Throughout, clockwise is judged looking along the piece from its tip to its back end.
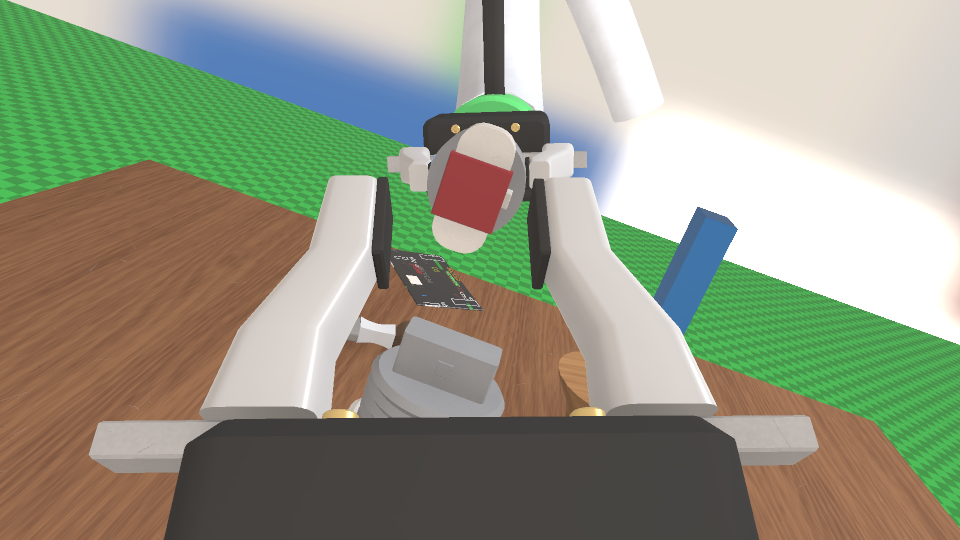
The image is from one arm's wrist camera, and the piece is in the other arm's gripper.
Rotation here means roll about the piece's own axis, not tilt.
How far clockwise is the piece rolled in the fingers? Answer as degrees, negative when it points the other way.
20.9

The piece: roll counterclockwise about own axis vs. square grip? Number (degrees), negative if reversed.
-20.9
